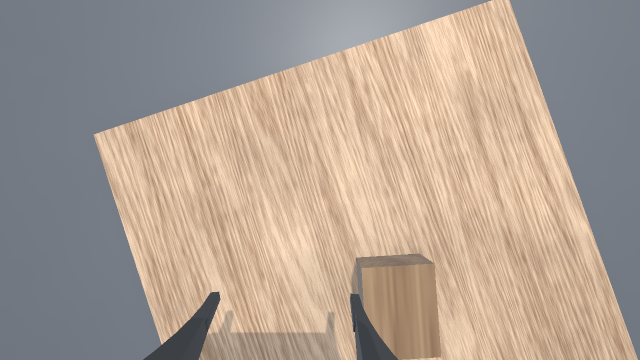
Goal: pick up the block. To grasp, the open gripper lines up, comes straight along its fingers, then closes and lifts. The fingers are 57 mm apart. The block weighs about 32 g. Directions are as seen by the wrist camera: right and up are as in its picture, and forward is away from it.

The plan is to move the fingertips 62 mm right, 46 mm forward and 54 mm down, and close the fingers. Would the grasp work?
No.

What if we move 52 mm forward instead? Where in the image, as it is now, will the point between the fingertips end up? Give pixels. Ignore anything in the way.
(294, 264)

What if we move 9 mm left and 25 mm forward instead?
(273, 278)

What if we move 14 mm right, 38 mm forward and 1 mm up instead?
(318, 269)
